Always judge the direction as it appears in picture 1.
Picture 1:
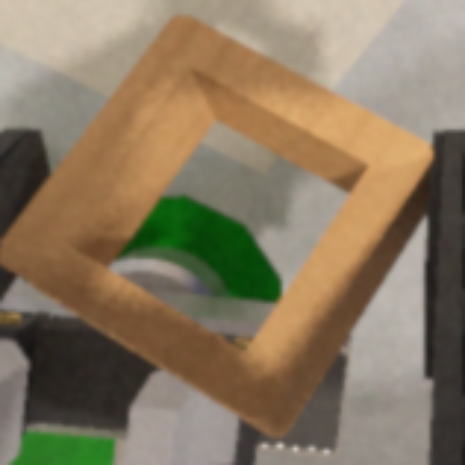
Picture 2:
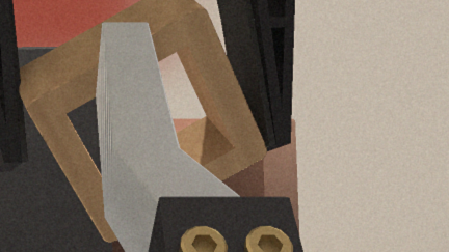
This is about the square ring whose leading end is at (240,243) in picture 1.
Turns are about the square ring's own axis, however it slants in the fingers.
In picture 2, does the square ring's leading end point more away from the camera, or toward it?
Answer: toward
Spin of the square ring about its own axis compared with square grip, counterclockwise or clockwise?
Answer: clockwise
